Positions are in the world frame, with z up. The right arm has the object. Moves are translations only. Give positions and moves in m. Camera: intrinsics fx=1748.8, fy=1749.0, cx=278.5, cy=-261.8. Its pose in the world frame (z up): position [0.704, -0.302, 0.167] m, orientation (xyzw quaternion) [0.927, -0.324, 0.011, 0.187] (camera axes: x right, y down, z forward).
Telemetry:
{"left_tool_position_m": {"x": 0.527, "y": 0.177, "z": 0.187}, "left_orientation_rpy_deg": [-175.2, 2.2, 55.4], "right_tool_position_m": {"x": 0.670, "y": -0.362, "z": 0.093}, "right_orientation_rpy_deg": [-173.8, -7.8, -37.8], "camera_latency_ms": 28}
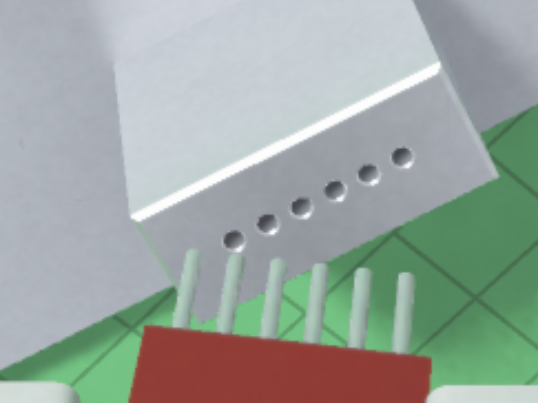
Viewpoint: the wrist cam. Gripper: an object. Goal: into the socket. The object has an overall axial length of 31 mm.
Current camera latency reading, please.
28 ms
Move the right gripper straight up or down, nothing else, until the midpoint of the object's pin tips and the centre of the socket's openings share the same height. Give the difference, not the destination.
{"x": 0.000, "y": 0.000, "z": -0.013}
